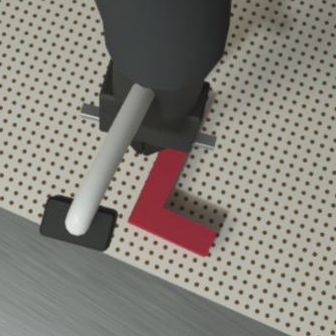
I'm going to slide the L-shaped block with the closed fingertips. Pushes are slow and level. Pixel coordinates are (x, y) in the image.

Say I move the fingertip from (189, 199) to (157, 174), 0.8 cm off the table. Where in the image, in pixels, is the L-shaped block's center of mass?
(171, 186)

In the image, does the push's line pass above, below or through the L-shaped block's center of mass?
Through it

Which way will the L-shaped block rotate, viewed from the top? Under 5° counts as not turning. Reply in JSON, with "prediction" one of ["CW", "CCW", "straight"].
{"prediction": "straight"}
